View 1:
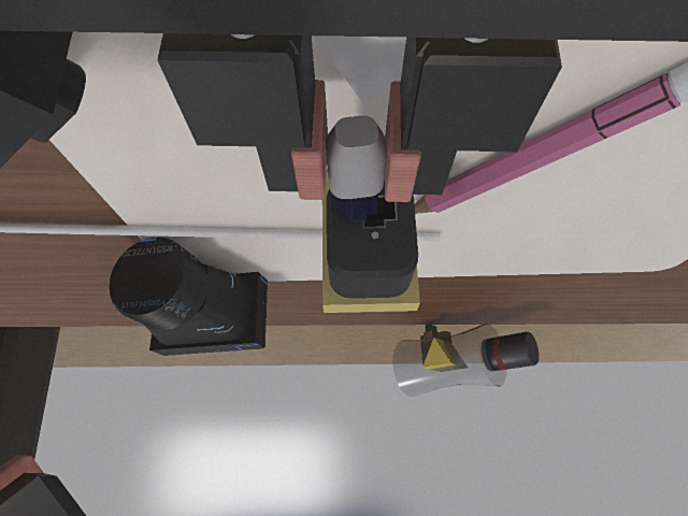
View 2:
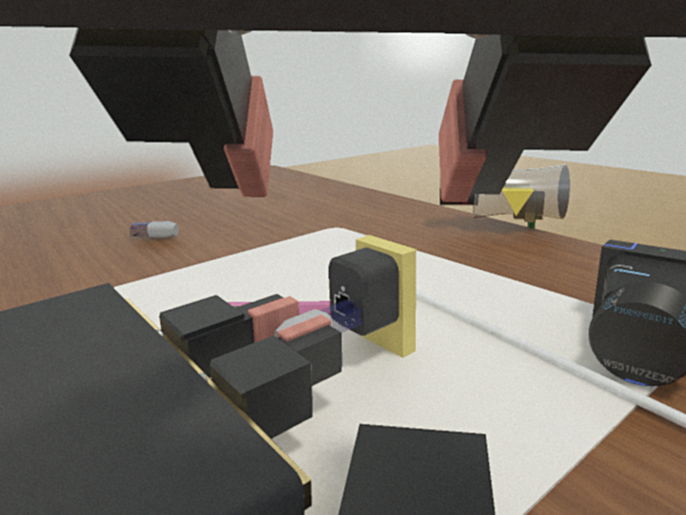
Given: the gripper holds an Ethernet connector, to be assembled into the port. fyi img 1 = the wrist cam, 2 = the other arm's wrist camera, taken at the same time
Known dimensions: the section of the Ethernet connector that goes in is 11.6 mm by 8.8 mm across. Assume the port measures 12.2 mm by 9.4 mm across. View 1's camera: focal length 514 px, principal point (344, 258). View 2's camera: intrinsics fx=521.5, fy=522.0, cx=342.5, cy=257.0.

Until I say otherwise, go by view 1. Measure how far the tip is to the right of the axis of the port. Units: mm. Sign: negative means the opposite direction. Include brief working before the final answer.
Tip at (354, 206), port at (373, 208)
Gap along the axis ≈ 0.1 mm
Pushed straight in, it lands at (354, 206)
Its miss has a component of 18.9 px to the left
Scale that way ≈ 3.51 px/mm
Offset = 18.9 / 3.51 = 5.4 mm
Answer: -5.4
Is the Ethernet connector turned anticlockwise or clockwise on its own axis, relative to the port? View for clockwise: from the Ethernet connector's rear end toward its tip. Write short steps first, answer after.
Across its tip, its midline runs from (334, 208) to (374, 203)
Matched to the port, that would run from (334, 206) to (375, 205)
So it's rolled about 6° anticlockwise
Answer: Anticlockwise
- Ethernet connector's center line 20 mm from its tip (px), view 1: (355, 167)
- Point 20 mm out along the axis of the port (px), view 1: (377, 170)
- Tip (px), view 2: (352, 313)
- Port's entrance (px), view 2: (344, 307)
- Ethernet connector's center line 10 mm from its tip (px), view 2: (333, 320)
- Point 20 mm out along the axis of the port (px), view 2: (305, 322)
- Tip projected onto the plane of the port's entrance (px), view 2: (352, 313)
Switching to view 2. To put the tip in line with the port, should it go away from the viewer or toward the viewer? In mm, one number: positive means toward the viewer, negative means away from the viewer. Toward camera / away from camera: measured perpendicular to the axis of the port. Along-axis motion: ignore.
-4.1
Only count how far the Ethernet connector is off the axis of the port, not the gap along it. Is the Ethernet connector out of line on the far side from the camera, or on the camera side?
On the camera side, 4.1 mm.
